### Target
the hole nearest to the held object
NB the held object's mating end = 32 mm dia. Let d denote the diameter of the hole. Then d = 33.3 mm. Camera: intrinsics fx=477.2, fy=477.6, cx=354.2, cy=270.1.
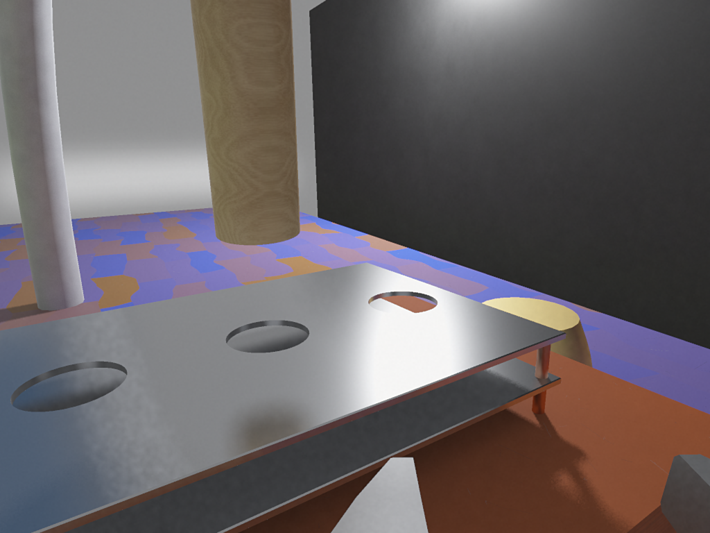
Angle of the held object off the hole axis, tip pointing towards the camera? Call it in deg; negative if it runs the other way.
-7

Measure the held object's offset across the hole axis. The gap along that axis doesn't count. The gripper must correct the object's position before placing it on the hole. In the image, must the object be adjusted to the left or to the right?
To the right

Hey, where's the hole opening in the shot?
[268, 335]

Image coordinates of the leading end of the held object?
[258, 231]

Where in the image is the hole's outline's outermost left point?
[225, 339]

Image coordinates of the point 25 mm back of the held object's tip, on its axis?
[253, 166]

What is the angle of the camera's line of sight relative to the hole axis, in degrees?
67

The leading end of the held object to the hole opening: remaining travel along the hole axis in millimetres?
42.0 mm

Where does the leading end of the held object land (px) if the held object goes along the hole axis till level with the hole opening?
[266, 333]
